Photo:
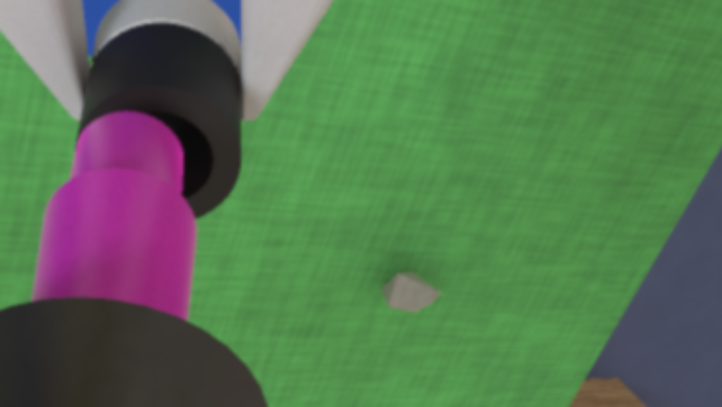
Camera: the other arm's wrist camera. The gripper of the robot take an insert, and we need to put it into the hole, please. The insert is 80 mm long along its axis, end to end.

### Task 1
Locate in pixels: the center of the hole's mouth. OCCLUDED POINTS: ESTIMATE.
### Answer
(158, 159)
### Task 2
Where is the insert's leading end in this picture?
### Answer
(130, 155)
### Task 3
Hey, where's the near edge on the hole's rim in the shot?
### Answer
(164, 112)
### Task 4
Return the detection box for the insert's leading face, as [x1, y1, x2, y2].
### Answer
[78, 111, 180, 196]
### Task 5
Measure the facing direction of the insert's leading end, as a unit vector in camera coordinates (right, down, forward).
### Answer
[0.00, -0.70, 0.71]
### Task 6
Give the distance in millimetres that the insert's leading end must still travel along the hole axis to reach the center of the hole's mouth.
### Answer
5.1 mm
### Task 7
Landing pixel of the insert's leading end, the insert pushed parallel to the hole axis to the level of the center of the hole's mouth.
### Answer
(133, 129)
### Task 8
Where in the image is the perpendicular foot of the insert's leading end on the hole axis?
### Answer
(155, 186)
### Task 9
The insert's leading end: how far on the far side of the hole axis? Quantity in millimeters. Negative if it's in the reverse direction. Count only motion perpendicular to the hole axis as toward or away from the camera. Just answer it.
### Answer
-3.6
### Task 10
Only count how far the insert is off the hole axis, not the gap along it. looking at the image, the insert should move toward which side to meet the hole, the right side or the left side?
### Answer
the right side
